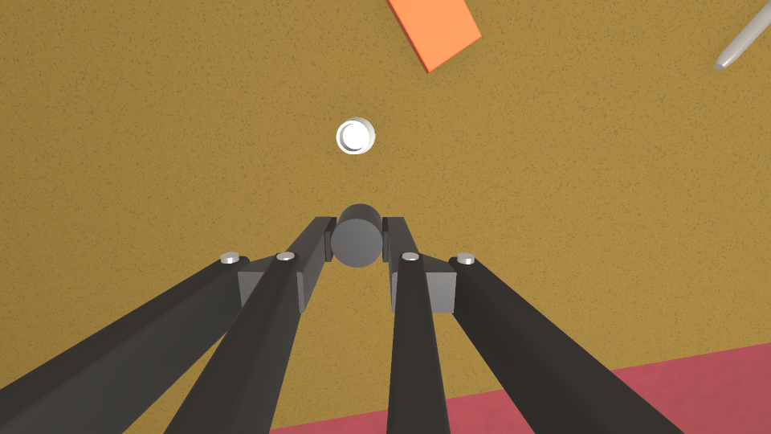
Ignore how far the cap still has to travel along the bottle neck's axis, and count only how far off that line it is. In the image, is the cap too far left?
No
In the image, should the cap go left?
Yes
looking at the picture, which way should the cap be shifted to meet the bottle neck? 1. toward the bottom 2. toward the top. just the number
2
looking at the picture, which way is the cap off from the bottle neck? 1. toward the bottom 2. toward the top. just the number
1
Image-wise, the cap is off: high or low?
Low
